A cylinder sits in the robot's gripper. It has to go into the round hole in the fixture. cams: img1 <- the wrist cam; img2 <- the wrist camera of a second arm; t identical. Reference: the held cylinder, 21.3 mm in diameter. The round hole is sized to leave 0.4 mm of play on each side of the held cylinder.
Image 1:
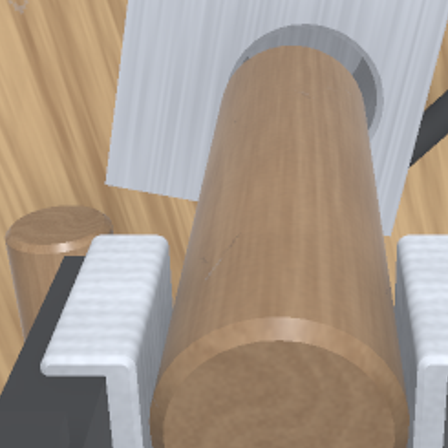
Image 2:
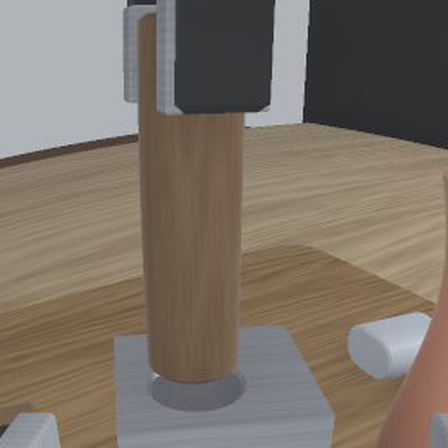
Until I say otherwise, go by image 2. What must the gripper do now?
Move the cylinder 0.7 mm right and 1.6 mm to the near side. Then slide it straight in.
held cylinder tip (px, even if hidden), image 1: [292, 113]
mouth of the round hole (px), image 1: [304, 102]
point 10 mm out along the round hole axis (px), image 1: [304, 124]
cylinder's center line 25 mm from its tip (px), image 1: [289, 179]
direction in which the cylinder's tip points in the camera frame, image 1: [0.00, -0.45, 0.89]
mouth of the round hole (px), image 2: [196, 383]
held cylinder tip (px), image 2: [193, 363]
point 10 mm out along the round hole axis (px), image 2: [196, 346]
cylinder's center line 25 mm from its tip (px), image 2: [191, 264]
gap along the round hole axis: 4.6 mm
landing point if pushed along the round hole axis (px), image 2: [193, 380]
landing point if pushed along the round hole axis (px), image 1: [293, 103]
